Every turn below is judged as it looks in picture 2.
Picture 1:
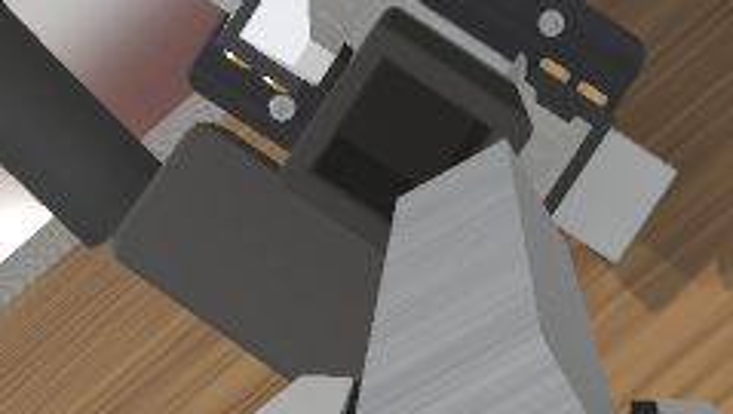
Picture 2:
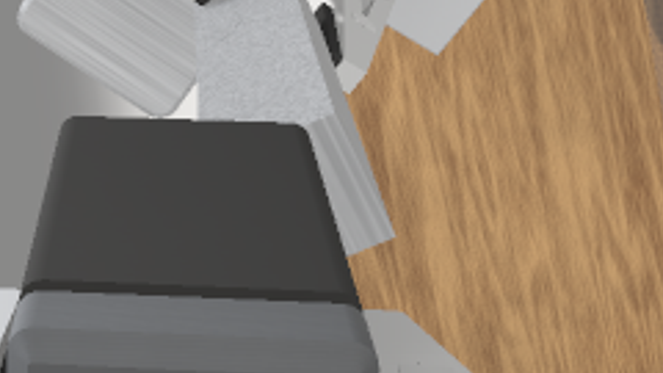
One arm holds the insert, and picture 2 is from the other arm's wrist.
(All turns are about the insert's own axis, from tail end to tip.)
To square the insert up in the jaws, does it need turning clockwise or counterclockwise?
counterclockwise
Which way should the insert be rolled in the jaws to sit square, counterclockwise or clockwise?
counterclockwise
